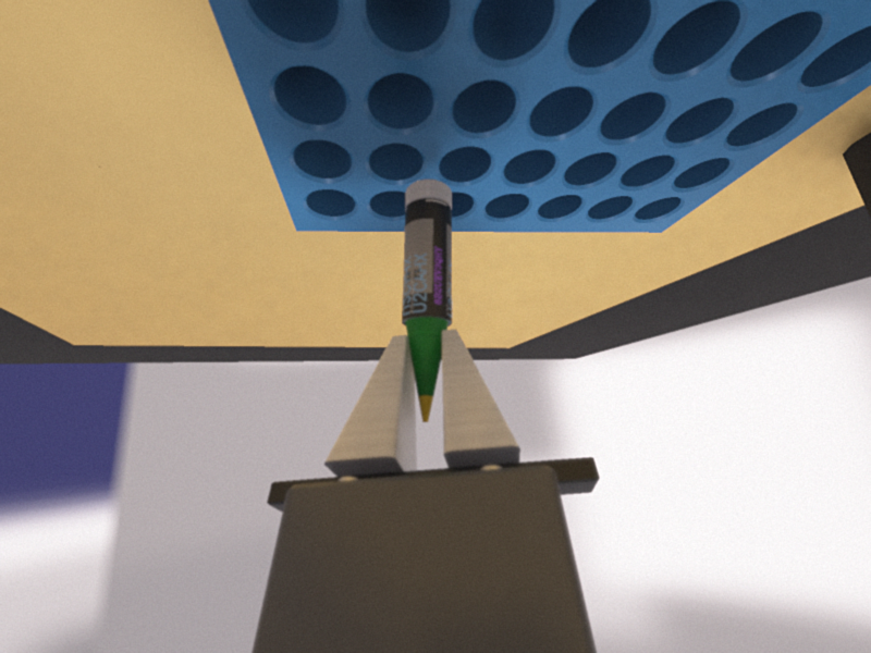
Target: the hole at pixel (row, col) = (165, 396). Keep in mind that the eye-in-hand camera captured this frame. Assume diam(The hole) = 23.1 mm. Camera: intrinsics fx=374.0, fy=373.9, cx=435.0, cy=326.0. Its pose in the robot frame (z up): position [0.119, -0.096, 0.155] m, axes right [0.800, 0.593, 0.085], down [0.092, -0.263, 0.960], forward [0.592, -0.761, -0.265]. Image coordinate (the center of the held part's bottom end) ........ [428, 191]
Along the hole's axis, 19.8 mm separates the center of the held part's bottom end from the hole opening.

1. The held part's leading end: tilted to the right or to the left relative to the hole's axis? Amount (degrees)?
5° right
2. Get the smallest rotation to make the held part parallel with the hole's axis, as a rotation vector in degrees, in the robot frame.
[-4, 4, 0]
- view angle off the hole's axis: 51°
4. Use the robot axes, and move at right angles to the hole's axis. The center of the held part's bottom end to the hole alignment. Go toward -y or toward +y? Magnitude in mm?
14.1 mm -y
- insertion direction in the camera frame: [-0.09, -0.96, 0.27]
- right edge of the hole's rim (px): [423, 164]
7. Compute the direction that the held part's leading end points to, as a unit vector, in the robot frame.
[0.07, 0.07, -1.00]
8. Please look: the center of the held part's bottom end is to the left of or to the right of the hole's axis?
right
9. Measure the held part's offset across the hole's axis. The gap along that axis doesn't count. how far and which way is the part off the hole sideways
12.2 mm right
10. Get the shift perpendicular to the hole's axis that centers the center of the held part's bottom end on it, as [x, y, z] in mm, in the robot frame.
[-4.9, -14.1, 0.0]
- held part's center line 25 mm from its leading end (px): [427, 250]
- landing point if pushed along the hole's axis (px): [424, 149]
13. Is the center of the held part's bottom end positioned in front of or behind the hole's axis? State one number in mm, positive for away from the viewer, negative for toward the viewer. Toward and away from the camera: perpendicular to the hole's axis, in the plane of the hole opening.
-8.5
